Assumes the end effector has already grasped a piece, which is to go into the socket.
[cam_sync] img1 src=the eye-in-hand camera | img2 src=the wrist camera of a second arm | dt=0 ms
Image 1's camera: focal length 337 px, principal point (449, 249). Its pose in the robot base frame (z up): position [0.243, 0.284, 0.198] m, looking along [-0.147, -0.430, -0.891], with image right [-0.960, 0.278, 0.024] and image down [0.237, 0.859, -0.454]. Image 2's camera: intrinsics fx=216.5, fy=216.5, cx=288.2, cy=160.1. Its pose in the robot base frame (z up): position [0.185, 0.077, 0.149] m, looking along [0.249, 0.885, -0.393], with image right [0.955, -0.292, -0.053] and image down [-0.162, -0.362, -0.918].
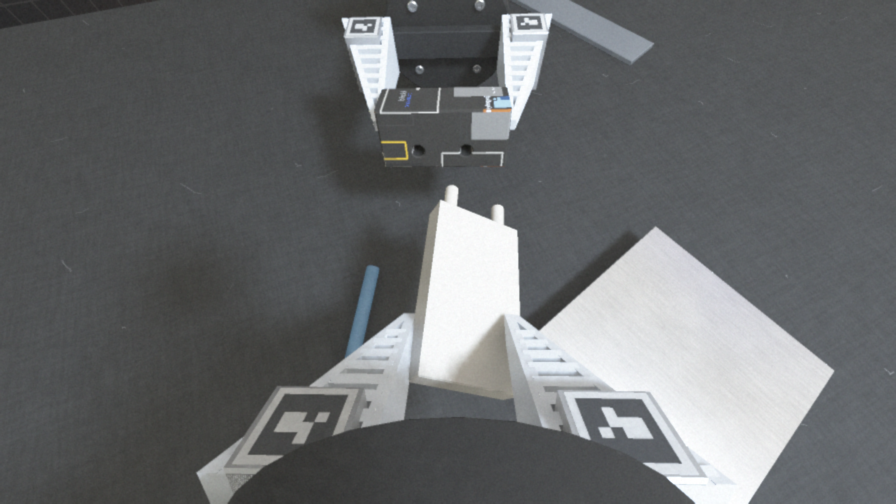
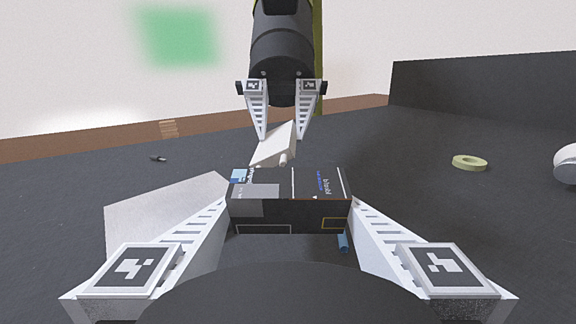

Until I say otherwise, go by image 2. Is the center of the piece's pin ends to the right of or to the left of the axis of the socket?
left
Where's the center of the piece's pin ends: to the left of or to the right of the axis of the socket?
left
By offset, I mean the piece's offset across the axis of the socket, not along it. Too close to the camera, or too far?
Too far.
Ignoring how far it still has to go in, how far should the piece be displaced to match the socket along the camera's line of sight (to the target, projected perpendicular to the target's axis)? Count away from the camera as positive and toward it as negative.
-7 mm
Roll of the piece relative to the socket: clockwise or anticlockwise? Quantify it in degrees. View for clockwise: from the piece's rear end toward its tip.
clockwise, 29°
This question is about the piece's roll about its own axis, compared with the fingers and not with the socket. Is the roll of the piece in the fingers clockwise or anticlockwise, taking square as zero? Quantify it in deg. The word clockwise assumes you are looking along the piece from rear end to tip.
clockwise, 28°
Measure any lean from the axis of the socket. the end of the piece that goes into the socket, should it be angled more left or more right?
right
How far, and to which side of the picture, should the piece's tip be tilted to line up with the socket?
4° to the right
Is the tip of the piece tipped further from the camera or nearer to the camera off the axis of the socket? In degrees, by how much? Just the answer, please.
nearer, 9°
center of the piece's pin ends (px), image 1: (475, 198)
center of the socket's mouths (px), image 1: (442, 151)
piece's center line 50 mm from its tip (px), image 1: (469, 313)
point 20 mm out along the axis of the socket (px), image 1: (440, 177)
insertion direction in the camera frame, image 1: [0.02, -0.74, 0.67]
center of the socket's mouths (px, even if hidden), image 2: (290, 191)
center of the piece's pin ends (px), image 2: (269, 170)
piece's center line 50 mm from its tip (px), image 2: (277, 141)
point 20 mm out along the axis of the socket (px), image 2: (290, 168)
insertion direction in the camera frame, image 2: [0.00, 0.62, -0.78]
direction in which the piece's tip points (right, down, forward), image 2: [-0.07, 0.49, -0.87]
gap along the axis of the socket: 25 mm
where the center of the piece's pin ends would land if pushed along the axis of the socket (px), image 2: (266, 198)
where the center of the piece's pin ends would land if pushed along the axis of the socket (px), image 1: (473, 163)
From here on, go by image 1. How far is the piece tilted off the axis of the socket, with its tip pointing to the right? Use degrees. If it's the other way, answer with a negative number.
4
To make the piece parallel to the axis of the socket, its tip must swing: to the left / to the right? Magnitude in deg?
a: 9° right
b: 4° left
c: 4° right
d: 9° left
b
